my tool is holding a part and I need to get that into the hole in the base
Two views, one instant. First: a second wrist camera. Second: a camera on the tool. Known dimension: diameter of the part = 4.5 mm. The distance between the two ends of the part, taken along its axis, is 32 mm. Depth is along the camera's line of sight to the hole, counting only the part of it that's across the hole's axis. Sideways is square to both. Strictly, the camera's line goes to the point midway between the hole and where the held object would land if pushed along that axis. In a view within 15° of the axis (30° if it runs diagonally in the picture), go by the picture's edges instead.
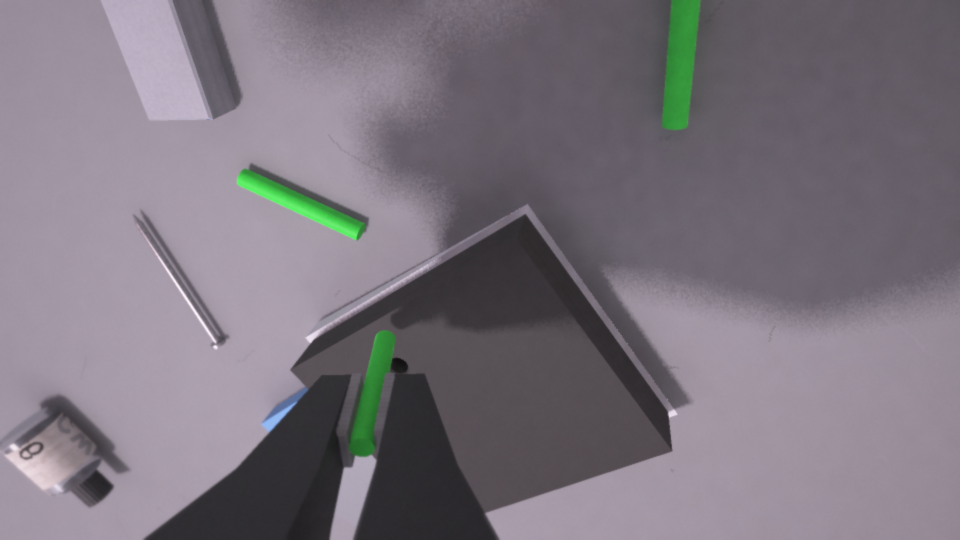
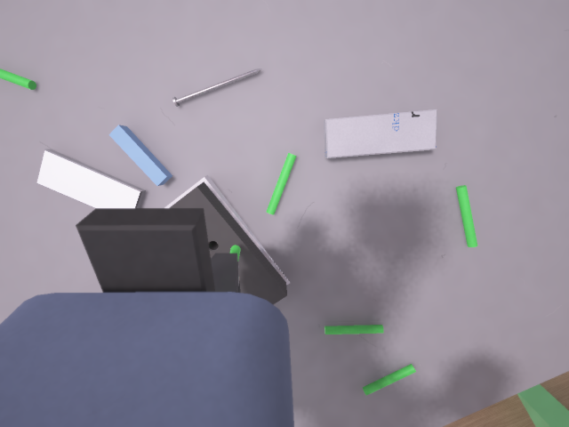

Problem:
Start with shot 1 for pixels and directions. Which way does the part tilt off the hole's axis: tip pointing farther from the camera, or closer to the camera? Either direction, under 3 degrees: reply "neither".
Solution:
farther

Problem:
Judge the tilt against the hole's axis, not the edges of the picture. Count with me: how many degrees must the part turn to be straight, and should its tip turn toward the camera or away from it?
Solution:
6 degrees, toward the camera.
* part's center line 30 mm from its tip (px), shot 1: [363, 438]
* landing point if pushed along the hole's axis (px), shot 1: [392, 326]

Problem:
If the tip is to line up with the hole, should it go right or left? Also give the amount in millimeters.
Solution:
right, 5.7 mm

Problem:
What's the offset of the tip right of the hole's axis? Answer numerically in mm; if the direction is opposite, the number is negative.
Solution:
-5.7
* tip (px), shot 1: [385, 338]
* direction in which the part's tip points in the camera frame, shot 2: [-0.01, -0.49, 0.87]
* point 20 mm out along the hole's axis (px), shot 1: [367, 425]

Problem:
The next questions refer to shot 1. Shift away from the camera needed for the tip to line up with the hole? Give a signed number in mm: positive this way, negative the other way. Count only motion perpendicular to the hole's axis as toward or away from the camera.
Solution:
10.1
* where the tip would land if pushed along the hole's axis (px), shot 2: [237, 245]
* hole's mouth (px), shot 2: [213, 245]
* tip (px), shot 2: [235, 249]

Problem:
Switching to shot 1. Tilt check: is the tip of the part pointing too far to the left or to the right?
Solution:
left

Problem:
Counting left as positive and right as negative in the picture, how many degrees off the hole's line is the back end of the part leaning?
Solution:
-11°
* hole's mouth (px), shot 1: [398, 366]

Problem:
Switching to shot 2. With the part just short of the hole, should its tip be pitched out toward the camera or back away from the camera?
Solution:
Back away from the camera

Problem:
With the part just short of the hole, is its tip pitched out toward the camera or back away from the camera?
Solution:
Out toward the camera

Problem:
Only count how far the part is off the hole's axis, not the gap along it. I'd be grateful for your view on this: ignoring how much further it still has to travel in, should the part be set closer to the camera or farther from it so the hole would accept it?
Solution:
farther
